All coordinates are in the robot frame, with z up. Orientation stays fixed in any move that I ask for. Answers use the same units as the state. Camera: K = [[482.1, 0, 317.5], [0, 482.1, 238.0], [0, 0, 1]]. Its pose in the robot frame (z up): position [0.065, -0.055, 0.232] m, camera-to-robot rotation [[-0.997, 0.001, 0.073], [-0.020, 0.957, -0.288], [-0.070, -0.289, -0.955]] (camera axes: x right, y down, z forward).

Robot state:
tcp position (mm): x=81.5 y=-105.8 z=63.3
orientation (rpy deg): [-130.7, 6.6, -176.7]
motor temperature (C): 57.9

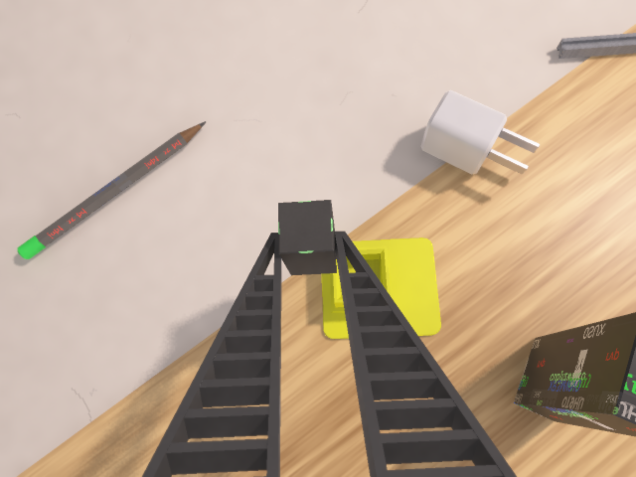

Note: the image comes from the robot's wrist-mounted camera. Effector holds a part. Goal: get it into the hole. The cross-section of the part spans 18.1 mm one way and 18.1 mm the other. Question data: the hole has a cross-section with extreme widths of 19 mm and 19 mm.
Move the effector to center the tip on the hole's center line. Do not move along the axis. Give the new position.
x=62.2 y=-103.4 z=63.3
